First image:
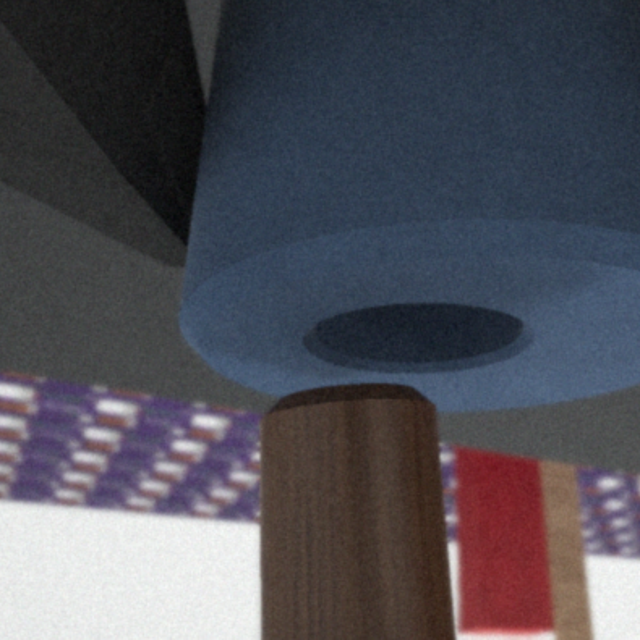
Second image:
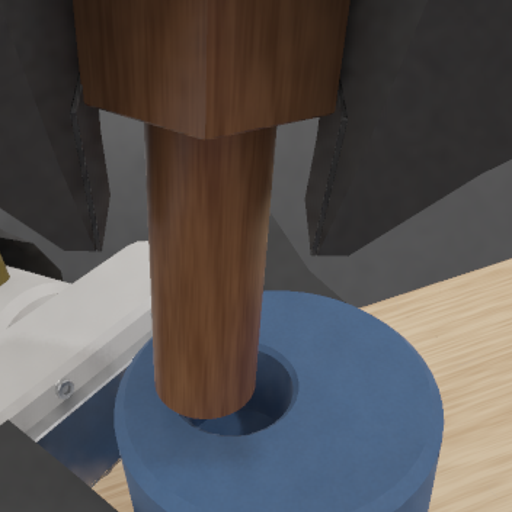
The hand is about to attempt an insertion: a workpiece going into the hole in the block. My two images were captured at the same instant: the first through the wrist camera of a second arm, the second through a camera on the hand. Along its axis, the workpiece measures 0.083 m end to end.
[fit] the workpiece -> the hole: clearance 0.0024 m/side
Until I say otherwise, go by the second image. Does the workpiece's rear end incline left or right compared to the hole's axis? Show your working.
Tip at (205, 386)
50 mm back along its center line: (209, 151)
If it were straight, that would be at (177, 151)
The difference has a component of 32.2 px right
At about 6.77 px/mm, that's 32.2 / 6.77 = 4.8 mm
Its rear end leans asin(4.8 / 50) = 6° that way, so its tip points left
So: right

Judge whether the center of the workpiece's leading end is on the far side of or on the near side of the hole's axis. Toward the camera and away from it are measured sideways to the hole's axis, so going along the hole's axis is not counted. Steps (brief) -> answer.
The second image: tip at (205, 386), hole at (234, 384)
The first image: tip at (348, 396), hole at (419, 343)
Let g be the gap along the axis, d the offset away from the second image's camera, and s the offset to the right in the second image
s ≈ -5.8 mm
In the second image it looks 0.0 mm out along the axis: 0.69 g + 0.73 d + 0.02 s = 0.0
In the first image it looks 5.7 mm out along the axis: 0.95 g - 0.22 d + 0.21 s = 5.7
Solving: g = 6.0 mm, d = -5.5 mm
So: near side
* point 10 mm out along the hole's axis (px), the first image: (421, 431)
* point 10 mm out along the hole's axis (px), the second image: (231, 348)
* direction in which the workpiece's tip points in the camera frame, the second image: [-0.03, 0.82, 0.57]
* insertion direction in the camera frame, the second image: [0.07, 0.82, 0.57]
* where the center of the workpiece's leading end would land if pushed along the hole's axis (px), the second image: (207, 408)
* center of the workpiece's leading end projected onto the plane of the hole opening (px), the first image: (350, 345)
